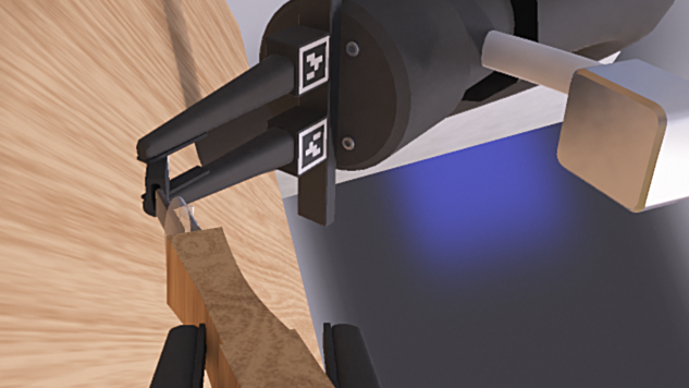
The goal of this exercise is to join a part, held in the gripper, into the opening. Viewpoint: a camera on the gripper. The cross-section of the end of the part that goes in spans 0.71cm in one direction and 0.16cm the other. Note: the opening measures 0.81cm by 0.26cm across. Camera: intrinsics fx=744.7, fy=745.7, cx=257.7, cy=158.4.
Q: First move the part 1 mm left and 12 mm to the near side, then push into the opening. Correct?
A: Not yet. That move goes the wrong way. Tilt the part's rear end 17 degrees left and 4 degrees to the far side, pivoting on its tip. Roll it 4 degrees counterclockwise, as seen from its rear end. Shift the part 1 mm left and 12 mm to the far side. Then push it straight in.
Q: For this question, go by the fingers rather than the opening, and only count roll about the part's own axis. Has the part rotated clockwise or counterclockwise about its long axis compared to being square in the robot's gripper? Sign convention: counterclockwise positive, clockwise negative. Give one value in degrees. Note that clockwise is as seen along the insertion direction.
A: -3
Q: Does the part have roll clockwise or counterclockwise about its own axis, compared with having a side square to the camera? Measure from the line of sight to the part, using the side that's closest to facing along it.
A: Clockwise
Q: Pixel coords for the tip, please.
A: x=159, y=202
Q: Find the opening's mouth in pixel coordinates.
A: x=156, y=197
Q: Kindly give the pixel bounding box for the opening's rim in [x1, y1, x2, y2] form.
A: [150, 183, 161, 210]
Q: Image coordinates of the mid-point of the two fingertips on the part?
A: x=264, y=333
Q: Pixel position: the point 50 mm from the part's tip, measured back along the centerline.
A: x=234, y=338
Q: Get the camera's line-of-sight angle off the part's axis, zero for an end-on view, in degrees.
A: 32 degrees
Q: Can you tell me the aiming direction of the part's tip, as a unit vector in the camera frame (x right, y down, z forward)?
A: [-0.37, -0.41, 0.83]
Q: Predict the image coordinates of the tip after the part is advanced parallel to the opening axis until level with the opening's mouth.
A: x=162, y=156
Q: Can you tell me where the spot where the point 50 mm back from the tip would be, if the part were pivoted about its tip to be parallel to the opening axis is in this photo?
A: x=147, y=357
